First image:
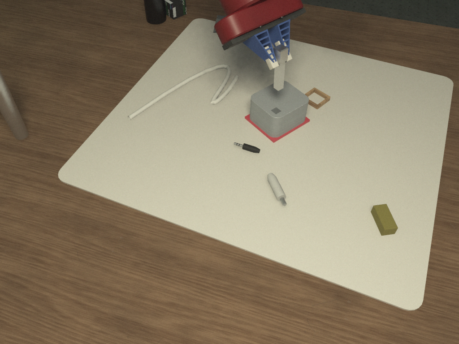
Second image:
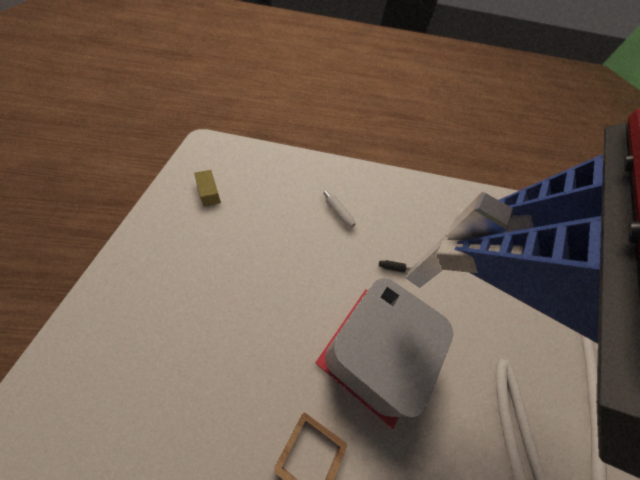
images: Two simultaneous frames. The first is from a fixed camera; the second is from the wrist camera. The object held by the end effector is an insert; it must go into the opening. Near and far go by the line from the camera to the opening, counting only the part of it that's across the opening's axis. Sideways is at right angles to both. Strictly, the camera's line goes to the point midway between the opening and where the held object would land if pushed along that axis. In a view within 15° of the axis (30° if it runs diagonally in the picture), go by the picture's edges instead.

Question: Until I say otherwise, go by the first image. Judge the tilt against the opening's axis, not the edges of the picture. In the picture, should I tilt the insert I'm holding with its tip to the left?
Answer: Yes

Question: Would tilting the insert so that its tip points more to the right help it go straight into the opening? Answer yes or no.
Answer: no

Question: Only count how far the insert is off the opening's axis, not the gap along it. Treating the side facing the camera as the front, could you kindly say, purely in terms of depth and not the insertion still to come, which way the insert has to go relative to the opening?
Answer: Toward the front

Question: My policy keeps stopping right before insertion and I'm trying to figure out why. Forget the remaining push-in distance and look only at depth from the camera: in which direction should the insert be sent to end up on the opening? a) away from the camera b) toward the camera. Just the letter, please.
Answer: b

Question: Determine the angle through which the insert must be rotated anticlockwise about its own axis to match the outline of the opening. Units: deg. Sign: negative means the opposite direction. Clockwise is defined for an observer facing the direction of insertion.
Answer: 0
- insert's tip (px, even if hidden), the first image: [278, 88]
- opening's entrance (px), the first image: [276, 110]
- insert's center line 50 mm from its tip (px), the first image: [280, 55]
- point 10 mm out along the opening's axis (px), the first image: [276, 105]
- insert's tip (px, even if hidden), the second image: [415, 277]
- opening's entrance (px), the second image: [390, 296]
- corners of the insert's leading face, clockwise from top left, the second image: [411, 268], [423, 277], [418, 287], [406, 278]
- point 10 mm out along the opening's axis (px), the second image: [395, 290]
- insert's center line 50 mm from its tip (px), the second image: [474, 226]
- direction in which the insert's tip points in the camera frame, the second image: [-0.17, 0.55, 0.81]
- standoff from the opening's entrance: 36.6 mm
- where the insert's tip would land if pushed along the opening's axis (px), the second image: [391, 300]
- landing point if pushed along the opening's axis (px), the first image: [275, 109]

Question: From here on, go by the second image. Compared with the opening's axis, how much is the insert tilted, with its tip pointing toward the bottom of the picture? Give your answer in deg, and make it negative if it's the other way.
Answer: -2
